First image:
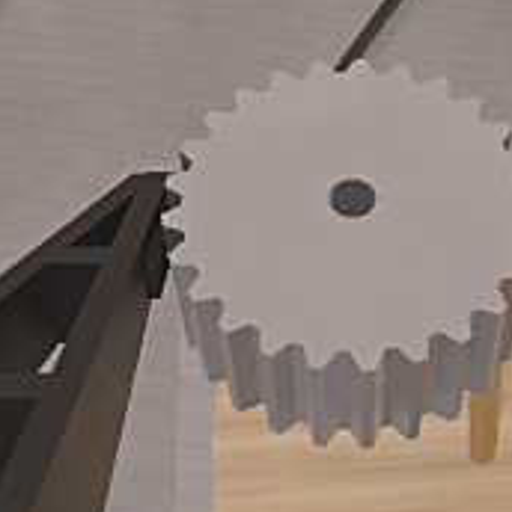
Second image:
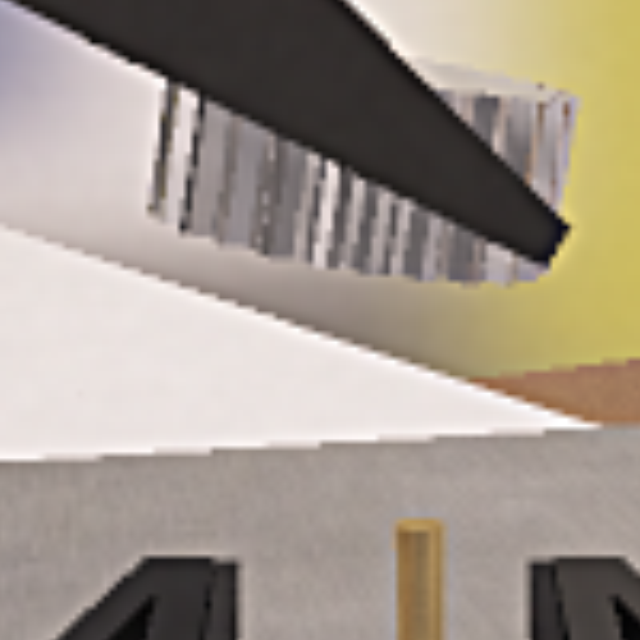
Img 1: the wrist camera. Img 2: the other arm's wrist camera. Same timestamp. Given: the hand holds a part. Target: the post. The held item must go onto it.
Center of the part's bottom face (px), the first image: (352, 284)
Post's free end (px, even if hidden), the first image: (486, 348)
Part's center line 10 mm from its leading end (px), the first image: (352, 241)
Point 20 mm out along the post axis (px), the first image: (488, 299)
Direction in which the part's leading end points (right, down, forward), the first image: [0.00, 0.66, 0.75]
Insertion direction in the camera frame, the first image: [0.09, 0.53, 0.84]
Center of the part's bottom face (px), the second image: (349, 238)
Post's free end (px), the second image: (418, 524)
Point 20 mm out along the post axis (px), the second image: (414, 336)
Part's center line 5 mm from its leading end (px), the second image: (356, 193)
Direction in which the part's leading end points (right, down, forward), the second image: [-0.16, 0.96, 0.21]
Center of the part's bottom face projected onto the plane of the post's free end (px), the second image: (356, 487)
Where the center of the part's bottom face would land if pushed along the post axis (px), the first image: (368, 355)
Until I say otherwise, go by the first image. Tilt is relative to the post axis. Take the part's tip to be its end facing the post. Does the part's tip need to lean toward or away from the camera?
It needs to lean away from the camera.
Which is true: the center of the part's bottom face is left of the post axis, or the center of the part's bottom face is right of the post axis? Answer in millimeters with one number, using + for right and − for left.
-17.7
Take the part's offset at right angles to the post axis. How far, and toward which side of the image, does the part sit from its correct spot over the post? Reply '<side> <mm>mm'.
left 17.7mm
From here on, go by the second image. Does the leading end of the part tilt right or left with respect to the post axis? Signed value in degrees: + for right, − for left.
-10.5
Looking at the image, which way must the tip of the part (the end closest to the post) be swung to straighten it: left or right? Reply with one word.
right
